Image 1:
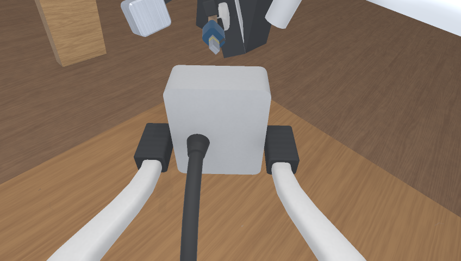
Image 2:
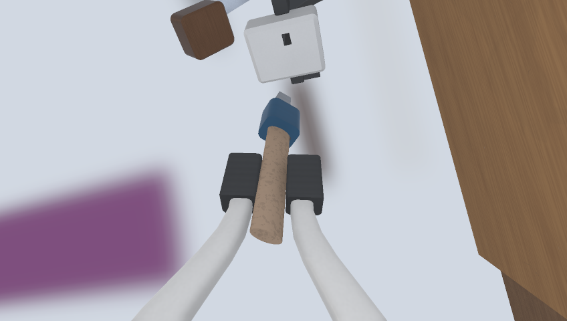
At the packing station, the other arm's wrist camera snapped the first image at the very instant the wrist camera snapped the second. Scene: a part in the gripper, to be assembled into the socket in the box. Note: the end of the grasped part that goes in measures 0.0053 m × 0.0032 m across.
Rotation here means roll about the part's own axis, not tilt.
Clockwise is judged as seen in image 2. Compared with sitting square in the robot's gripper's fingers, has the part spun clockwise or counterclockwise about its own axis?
Clockwise
